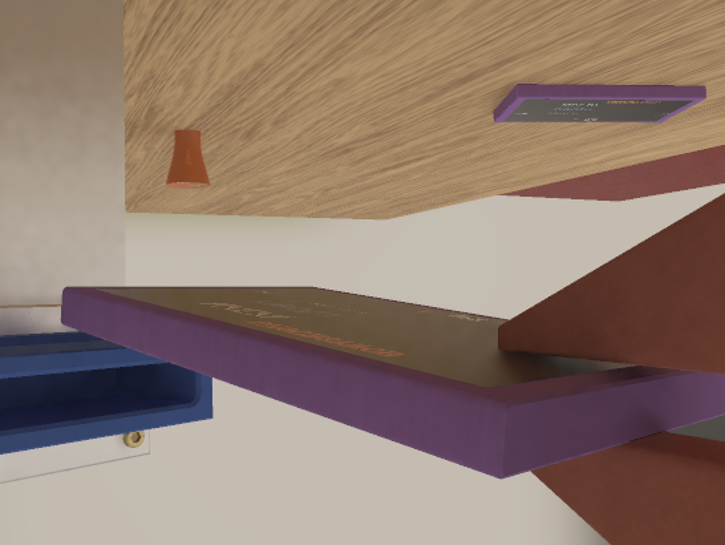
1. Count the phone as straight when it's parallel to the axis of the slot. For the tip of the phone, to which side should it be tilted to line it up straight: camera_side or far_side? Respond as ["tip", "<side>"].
["tip", "camera_side"]
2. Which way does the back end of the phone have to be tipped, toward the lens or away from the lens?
Away from the lens
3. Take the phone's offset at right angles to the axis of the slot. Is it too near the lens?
No
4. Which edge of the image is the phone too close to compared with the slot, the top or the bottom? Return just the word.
top
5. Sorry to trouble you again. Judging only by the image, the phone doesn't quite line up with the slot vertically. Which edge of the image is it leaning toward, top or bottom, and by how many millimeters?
Top, 19 mm
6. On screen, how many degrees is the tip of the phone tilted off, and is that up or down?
8.2°, up
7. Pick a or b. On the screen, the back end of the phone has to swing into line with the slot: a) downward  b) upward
b
